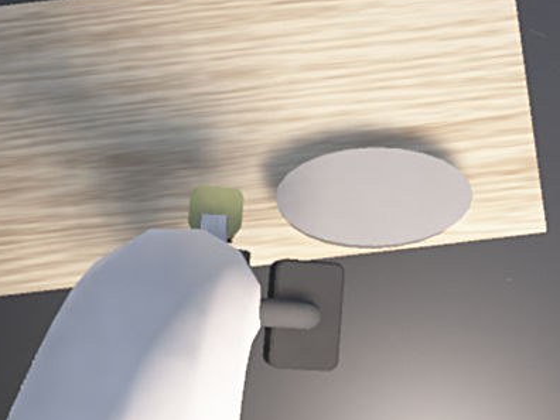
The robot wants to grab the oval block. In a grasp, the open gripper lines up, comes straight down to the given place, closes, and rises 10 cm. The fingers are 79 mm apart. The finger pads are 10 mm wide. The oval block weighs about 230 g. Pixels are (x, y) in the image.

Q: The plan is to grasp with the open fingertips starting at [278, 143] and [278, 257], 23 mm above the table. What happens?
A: It slips out as the fingers close.
